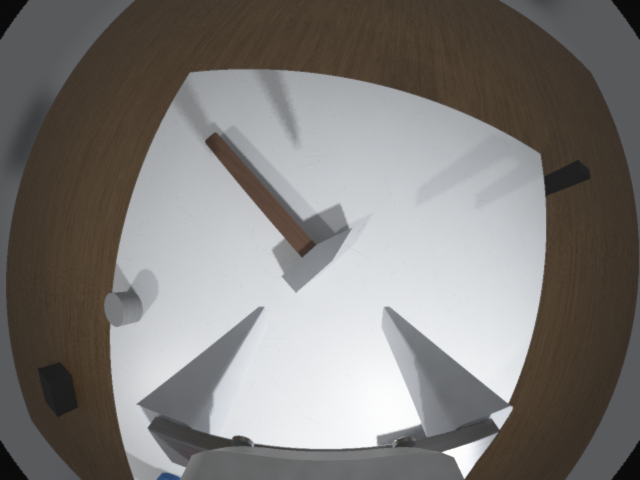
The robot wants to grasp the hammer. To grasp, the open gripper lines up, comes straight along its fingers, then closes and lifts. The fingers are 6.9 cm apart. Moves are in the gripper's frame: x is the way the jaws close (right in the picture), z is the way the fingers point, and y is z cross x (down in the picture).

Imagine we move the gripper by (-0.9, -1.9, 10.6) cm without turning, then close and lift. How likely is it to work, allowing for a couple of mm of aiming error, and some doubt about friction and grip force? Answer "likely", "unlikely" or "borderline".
borderline

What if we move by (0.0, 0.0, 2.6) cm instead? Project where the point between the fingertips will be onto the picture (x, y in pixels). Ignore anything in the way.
(324, 301)

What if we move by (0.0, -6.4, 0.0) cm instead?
(324, 206)

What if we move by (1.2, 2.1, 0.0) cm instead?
(343, 347)

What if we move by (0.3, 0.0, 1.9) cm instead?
(328, 305)
